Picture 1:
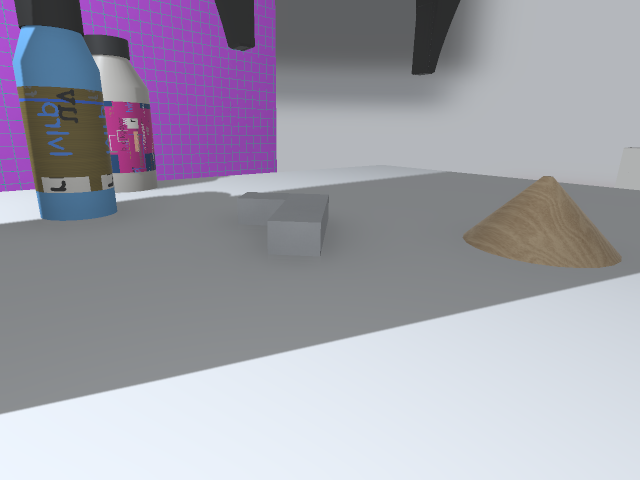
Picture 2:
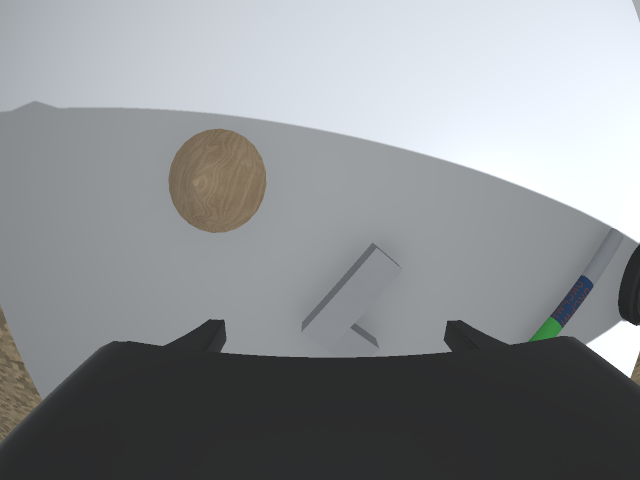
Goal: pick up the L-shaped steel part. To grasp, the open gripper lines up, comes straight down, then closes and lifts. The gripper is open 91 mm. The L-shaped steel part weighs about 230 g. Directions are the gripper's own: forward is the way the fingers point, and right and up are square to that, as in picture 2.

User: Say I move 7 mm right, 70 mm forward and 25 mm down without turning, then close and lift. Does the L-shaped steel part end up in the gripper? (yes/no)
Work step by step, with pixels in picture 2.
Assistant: Open fingertips: (268, 313) and (408, 314)
Their height above the table: 8 mm
Way in: clear.
The fingers overlap it by 6 mm from their tips.
Width at the pads: 33 mm
Once gripped, the pads press on it about 15° from head-on.
Weight: about 230 g
Center of mass: (350, 311), 11 mm horizontally from the middle of where it's gripped
The pads can hold that.
Answer: yes
